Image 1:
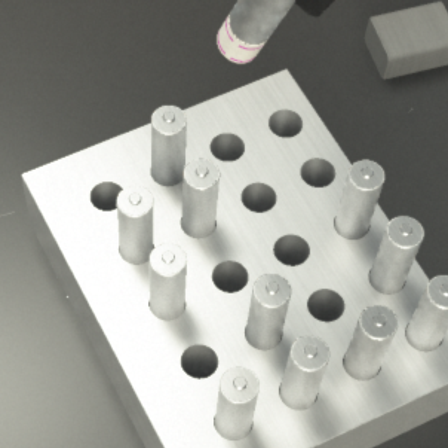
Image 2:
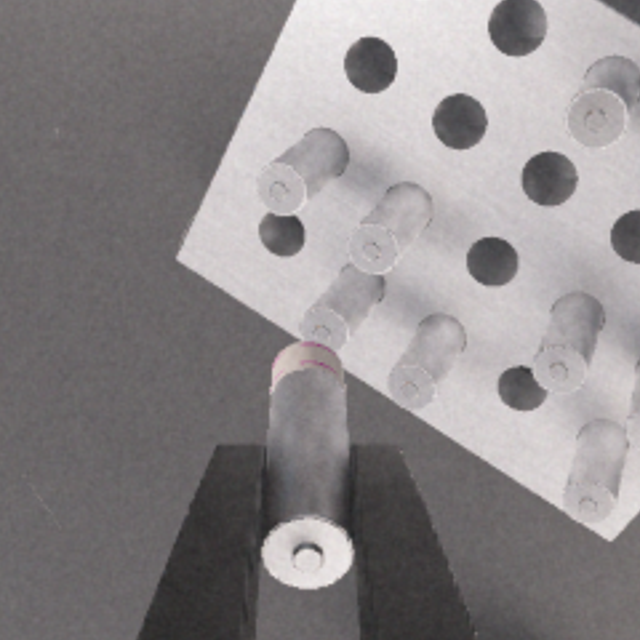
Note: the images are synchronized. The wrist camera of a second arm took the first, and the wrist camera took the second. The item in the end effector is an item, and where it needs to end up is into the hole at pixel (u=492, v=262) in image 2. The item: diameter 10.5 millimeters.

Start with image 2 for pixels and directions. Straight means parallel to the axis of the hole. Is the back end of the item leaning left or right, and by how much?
Right, 20°
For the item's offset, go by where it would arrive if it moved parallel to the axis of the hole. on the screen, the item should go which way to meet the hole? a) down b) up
a
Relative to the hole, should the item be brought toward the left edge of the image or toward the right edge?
It should be brought toward the right edge.
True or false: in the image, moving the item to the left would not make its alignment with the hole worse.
False
